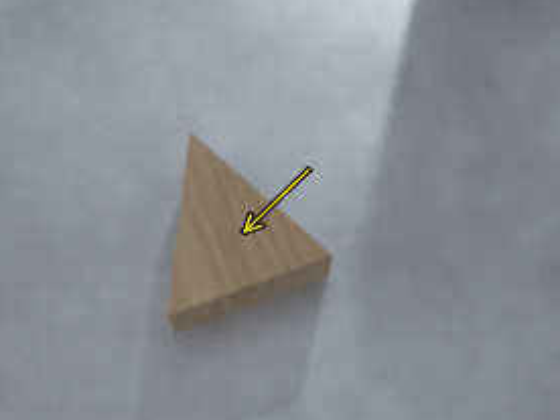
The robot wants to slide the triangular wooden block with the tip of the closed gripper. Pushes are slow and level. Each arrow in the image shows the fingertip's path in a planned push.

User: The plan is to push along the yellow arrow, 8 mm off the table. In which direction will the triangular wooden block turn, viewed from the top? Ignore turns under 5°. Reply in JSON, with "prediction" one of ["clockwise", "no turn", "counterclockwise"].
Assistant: {"prediction": "no turn"}
